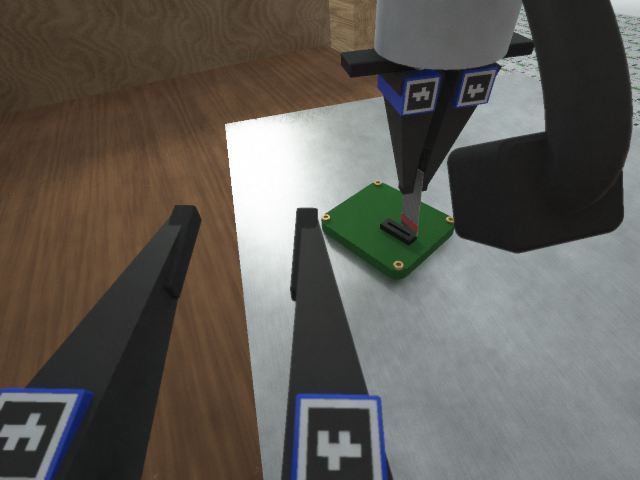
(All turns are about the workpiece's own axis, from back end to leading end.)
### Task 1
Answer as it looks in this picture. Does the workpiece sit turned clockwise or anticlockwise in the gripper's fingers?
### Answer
anticlockwise
